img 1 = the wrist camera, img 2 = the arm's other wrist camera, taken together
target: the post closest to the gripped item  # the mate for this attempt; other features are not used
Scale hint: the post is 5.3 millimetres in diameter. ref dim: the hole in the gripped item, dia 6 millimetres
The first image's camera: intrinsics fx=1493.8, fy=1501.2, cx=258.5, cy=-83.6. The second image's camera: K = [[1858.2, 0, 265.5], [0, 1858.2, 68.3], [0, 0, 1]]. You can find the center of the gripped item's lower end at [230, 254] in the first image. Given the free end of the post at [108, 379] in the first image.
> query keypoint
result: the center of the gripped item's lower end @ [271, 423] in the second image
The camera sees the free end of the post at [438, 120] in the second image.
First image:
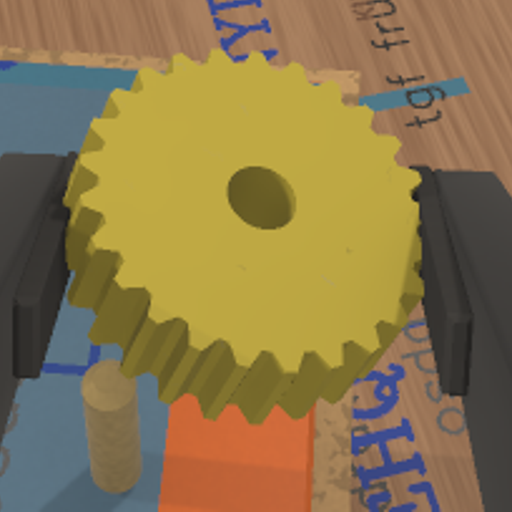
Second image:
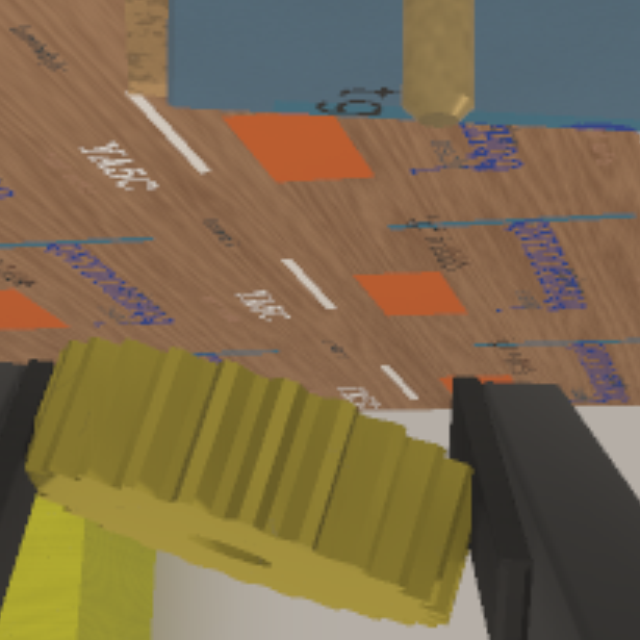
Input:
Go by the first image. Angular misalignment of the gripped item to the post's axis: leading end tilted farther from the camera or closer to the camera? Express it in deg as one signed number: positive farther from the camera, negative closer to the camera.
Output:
1

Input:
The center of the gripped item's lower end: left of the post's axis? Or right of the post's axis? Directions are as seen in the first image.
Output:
right

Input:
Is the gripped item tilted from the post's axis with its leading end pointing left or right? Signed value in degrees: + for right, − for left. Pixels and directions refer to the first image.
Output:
-16

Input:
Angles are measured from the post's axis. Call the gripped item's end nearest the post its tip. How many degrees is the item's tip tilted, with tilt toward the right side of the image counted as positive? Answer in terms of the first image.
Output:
-16°

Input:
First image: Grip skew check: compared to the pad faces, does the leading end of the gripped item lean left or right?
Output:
left

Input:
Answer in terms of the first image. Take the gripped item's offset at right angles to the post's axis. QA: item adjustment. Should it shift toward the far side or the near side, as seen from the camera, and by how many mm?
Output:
Far side, 1 mm

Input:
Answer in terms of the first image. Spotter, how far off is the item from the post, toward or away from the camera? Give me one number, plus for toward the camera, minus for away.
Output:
+1 mm

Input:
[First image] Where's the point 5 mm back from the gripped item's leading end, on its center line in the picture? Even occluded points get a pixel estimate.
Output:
[247, 223]

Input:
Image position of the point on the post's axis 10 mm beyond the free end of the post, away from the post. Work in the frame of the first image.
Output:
[103, 325]

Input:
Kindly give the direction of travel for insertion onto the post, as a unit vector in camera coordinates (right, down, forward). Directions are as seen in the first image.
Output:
[-0.03, 0.70, 0.71]

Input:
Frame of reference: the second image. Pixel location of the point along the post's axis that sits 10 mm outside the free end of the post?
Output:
[438, 253]

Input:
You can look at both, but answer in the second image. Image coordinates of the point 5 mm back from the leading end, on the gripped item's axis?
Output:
[247, 494]

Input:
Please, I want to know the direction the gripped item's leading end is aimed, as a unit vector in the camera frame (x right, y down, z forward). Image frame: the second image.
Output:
[0.31, -0.88, 0.36]

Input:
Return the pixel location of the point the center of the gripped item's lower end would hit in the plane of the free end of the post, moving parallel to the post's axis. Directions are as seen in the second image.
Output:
[281, 114]

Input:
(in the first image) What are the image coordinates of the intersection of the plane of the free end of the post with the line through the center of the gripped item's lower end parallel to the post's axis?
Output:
[226, 382]
